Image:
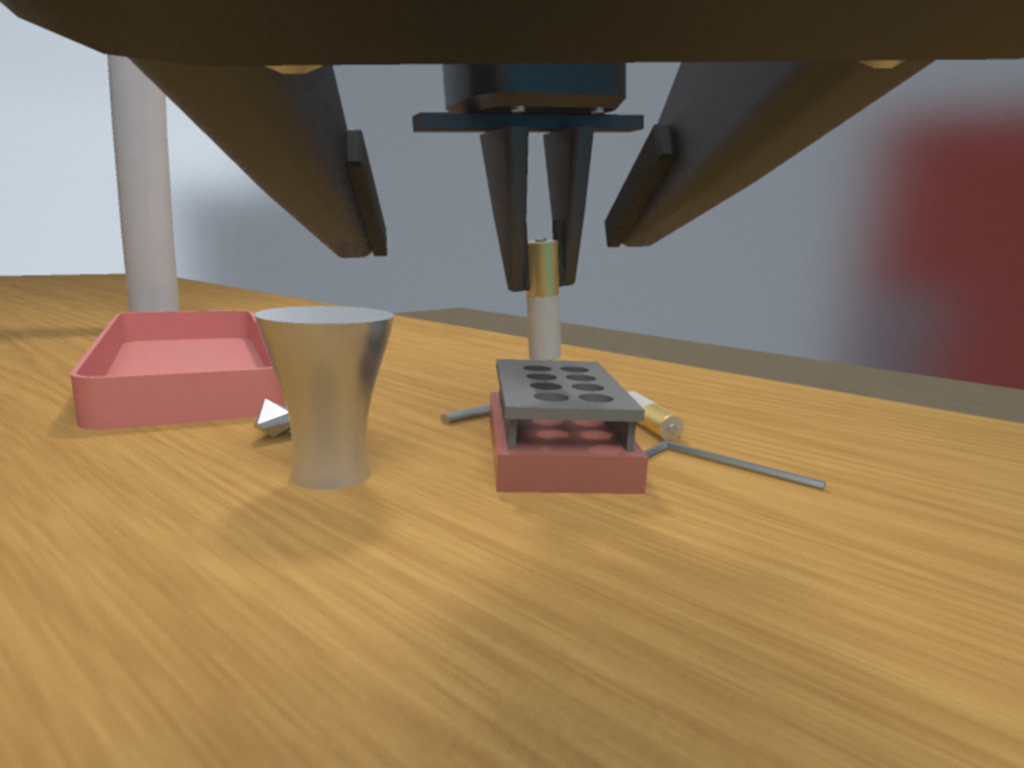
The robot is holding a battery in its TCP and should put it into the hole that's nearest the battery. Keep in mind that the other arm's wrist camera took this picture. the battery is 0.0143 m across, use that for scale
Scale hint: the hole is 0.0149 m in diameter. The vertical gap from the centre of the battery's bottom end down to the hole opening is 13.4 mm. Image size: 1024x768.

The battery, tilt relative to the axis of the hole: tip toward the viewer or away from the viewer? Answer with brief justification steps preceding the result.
If it were straight, the battery would be seen about 79° from end-on
It's seen about 76° from end-on
Its top leans 79 - 76 = 3° toward the viewer, so its tip points away from the viewer
Answer: away
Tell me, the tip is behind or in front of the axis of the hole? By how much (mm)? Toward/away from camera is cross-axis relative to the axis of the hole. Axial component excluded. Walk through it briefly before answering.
Tip at (545, 357), hole at (546, 386)
Gap along the axis ≈ 13.4 mm
Pushed straight in, it lands at (543, 386)
Its miss has a component of 0.7 px toward the viewer
Scale that way ≈ 0.52 px/mm
Offset = 0.7 / 0.52 = 1.3 mm
Answer: 1.3 mm in front
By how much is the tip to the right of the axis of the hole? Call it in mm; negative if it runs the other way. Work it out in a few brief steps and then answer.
Tip at (545, 357), hole at (546, 386)
Gap along the axis ≈ 13.4 mm
Pushed straight in, it lands at (543, 386)
Its miss has a component of 2.6 px to the left
Scale that way ≈ 2.24 px/mm
Offset = 2.6 / 2.24 = 1.2 mm
Answer: -1.2
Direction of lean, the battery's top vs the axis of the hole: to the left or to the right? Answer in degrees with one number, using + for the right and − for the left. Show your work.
Tip at (545, 357)
50 mm back along its center line: (540, 241)
If it were straight, that would be at (551, 241)
The difference has a component of 10.6 px to the left
At about 2.38 px/mm, that's 10.6 / 2.38 = 4.5 mm
Its top leans asin(4.5 / 50) = 5° that way, so its tip points to the right
Answer: -5
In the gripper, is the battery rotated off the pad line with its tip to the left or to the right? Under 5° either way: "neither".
neither
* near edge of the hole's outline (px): (545, 390)
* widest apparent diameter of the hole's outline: 33 px
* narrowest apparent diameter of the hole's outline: 8 px
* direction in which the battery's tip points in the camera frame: [0.05, 0.96, 0.28]
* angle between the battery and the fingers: 0°
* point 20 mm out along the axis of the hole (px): (548, 342)
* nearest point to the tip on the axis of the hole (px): (547, 356)
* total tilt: 6°
